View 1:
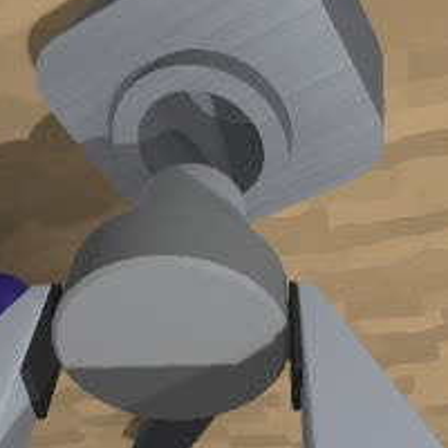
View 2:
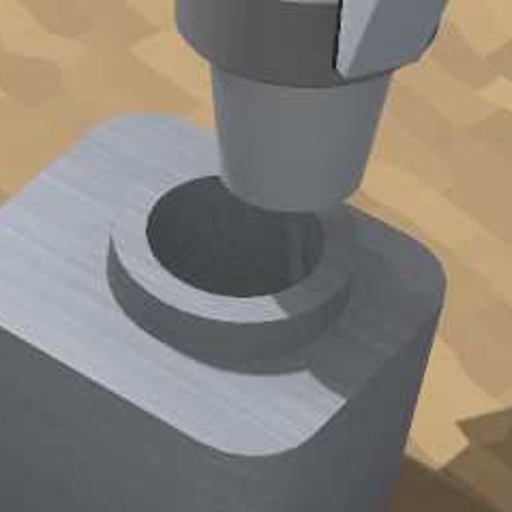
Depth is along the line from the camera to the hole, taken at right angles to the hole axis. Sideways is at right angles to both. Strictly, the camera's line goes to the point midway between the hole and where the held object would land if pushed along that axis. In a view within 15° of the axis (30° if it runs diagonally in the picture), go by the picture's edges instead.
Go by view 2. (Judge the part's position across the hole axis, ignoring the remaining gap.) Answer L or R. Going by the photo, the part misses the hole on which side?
R

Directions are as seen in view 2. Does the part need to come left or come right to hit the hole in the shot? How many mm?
Left, 7 mm

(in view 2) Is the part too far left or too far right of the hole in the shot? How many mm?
Right, 7 mm

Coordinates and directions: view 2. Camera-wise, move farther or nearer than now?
Nearer

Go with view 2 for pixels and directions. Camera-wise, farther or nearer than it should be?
Farther

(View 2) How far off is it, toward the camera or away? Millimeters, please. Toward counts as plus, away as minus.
-4 mm

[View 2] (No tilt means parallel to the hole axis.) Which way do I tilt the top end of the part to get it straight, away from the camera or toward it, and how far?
Toward the camera, 7 degrees

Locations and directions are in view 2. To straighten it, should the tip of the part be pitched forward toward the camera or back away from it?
The tip should be pitched back away from the camera.

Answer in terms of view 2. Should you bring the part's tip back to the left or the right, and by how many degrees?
The left, 4°

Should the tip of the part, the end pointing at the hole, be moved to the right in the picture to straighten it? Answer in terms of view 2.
No
